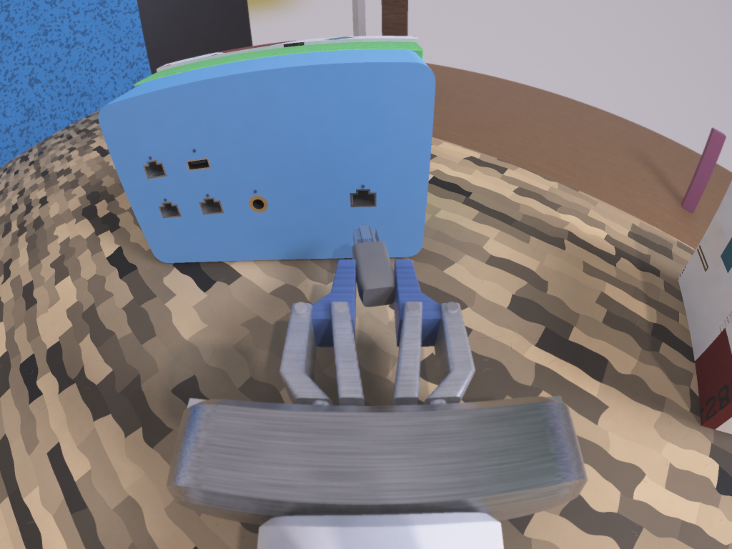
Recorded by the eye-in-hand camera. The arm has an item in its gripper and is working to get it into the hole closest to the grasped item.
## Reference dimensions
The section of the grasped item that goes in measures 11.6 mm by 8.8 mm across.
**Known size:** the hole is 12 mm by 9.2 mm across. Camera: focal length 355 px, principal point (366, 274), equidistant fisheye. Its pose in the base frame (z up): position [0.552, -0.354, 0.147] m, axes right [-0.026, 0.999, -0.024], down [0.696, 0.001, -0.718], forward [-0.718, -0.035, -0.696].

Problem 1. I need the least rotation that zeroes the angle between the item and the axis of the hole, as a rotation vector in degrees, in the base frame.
[0, 0, -8]
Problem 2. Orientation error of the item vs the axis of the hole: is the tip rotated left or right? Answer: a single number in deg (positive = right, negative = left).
-8
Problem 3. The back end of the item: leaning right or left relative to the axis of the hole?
Right
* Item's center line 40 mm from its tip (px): (377, 289)
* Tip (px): (364, 233)
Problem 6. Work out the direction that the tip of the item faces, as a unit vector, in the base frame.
[-0.98, -0.17, 0.01]
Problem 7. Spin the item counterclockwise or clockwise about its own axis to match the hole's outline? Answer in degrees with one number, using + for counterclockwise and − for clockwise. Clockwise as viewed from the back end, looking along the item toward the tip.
1
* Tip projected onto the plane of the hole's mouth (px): (364, 211)
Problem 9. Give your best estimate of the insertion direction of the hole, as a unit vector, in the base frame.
[-1.00, -0.03, 0.00]
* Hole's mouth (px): (363, 199)
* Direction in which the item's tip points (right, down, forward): [-0.15, -0.69, 0.71]
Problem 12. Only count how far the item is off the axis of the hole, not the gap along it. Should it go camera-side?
Yes.
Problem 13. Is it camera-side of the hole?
No.
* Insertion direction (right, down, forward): [0.00, -0.70, 0.72]
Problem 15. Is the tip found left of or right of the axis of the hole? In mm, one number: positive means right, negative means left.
1
